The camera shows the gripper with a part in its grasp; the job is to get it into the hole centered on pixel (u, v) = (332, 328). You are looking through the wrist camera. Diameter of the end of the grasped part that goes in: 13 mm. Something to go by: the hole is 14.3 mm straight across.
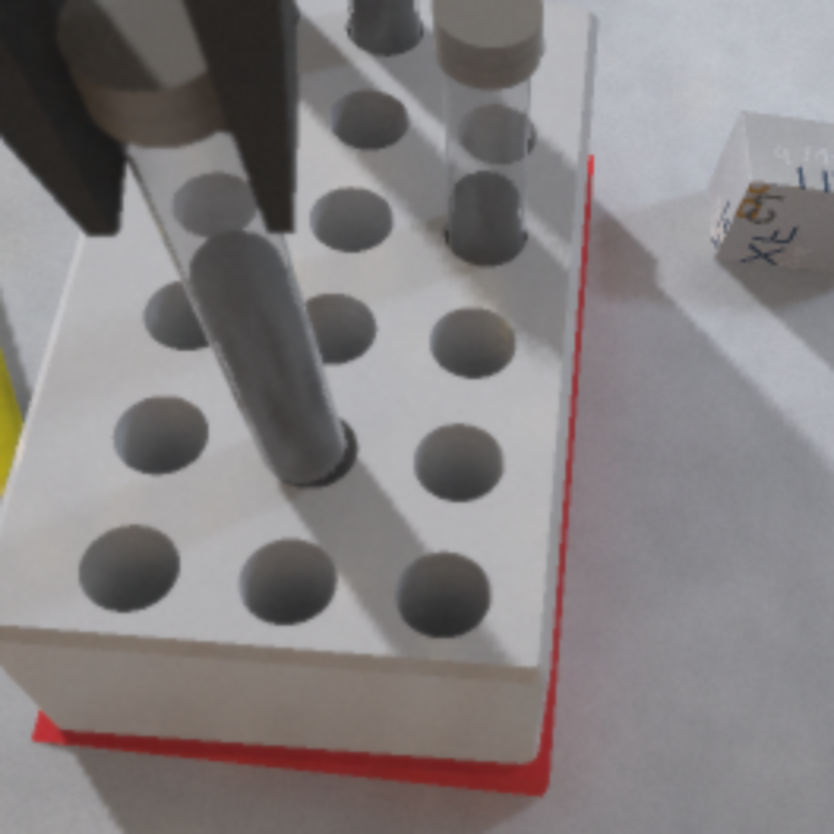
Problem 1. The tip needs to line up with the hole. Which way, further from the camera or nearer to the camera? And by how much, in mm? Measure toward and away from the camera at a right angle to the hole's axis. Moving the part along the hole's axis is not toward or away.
Further, 22.7 mm
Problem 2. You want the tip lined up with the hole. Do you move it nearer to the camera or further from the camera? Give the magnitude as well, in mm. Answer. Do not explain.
Further, 22.7 mm
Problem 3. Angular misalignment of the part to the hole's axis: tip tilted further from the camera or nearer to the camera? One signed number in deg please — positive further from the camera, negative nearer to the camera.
+3
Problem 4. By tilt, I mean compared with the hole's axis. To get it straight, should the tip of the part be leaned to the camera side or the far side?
Lean it 3° to the camera side.
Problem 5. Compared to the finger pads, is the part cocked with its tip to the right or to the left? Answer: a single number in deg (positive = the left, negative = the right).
0
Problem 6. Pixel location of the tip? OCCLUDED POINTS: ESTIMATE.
(303, 448)
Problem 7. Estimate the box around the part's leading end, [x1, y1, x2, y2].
[265, 415, 341, 482]
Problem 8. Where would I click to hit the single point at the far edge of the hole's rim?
(325, 293)
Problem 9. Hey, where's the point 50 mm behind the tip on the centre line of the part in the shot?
(230, 252)
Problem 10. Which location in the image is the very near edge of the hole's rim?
(340, 364)
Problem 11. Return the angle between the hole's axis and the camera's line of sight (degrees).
37°
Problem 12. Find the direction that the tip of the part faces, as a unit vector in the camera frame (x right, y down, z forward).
[-0.06, 0.36, 0.93]
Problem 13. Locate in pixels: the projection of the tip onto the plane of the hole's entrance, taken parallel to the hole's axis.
(305, 454)
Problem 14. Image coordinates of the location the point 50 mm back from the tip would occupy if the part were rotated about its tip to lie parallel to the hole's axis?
(251, 229)
